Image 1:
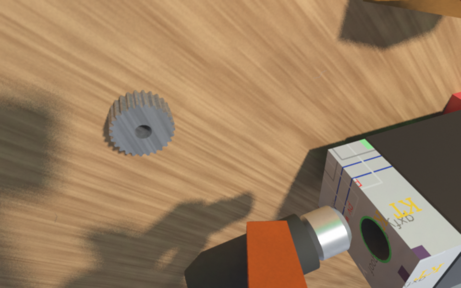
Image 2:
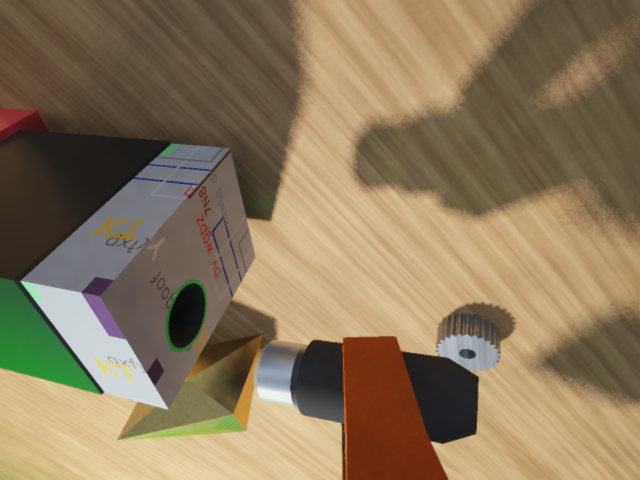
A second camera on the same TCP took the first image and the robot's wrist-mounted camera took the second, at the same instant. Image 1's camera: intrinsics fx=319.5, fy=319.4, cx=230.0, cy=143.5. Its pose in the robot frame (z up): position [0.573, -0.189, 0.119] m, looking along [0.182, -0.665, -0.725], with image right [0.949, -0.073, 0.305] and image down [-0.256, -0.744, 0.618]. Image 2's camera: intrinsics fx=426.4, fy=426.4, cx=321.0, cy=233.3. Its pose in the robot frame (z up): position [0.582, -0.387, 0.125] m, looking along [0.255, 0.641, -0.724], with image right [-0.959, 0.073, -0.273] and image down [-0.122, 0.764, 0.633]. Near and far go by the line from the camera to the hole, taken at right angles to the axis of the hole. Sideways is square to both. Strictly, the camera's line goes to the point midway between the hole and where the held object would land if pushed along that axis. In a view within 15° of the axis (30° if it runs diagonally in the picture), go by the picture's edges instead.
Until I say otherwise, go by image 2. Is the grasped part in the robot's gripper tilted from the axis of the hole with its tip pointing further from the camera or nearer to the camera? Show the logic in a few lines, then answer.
If it were straight, the grasped part would be seen about 71° from end-on
It's seen about 64° from end-on
Its back end leans 71 - 64 = 7° nearer to the camera, so its tip points further from the camera
=> further
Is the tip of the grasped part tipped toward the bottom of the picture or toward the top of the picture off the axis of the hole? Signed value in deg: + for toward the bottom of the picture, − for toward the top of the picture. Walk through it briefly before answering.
Tip at (263,368)
50 mm back along its center line: (454,401)
If it were straight, that would be at (453,410)
The difference has a component of 10.1 px toward the top of the picture
At about 4.45 px/mm, that's 10.1 / 4.45 = 2.3 mm
Its back end leans asin(2.3 / 50) = 3° that way, so its tip points toward the bottom of the picture
=> 3
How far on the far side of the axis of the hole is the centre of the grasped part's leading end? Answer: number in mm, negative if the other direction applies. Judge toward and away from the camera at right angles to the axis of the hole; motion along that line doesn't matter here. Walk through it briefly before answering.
Image 2: tip at (263,368), hole at (188,315)
Image 1: tip at (342,224), hole at (374,239)
Let g be the gap along the axis, d the offset away from image 2's camera, and s the offset downward in image 2
s ≈ 9.3 mm
In image 2 it looks 22.8 mm out along the axis: 0.87 g + 0.5 d - 0.02 s = 22.8
In image 1 it looks -7.7 mm across the axis (down is positive): -0.82 d + 0.57 s = -7.7
Solving: g = 17.3 mm, d = 15.9 mm
=> 15.9
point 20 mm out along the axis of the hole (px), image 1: (328,255)
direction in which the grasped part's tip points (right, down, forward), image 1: [0.93, -0.35, 0.12]
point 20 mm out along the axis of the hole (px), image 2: (260,329)
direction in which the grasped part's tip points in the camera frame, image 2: [-0.94, -0.04, 0.34]
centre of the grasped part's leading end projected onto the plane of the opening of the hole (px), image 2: (206,356)
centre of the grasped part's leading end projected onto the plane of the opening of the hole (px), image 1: (385,209)
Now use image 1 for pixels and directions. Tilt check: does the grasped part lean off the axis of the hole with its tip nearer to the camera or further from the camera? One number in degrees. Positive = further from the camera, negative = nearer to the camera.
-6
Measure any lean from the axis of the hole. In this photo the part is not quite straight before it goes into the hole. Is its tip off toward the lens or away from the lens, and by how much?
Toward the lens, 6°
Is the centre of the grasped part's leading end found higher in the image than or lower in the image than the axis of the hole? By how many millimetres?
higher, 8.3 mm
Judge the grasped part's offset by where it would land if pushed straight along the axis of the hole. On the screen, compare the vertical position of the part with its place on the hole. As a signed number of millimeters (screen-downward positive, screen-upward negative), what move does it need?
+8.3 mm
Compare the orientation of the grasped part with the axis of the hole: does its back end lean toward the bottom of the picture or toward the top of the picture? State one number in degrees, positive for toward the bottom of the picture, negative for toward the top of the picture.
4
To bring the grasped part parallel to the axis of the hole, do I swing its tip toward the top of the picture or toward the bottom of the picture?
down
